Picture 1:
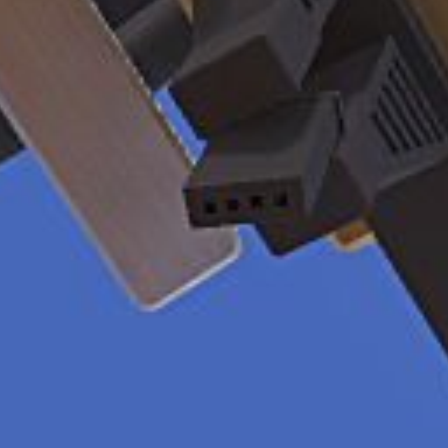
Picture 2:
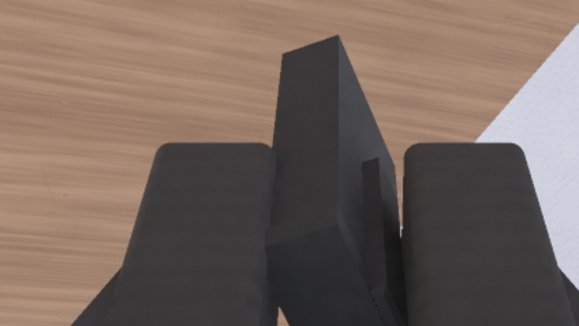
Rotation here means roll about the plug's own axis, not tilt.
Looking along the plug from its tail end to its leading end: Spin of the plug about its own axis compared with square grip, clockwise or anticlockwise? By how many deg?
anticlockwise, 21.0°

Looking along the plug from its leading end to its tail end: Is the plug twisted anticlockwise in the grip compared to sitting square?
no

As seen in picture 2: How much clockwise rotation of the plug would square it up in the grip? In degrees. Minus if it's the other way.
21.0
